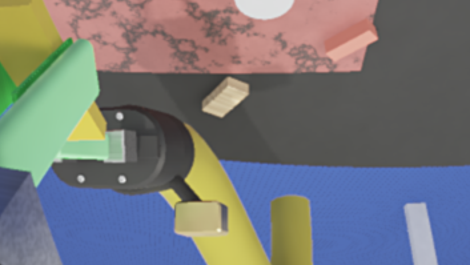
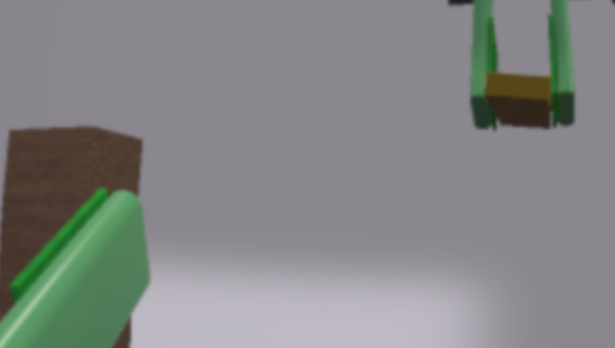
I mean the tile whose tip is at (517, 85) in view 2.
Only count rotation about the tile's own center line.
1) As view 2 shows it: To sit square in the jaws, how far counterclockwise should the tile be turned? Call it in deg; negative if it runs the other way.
7

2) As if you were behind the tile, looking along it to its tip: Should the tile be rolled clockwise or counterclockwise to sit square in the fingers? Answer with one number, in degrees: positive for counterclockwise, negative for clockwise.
-7

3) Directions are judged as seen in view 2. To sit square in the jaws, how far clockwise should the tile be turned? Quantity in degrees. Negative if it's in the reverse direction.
-7
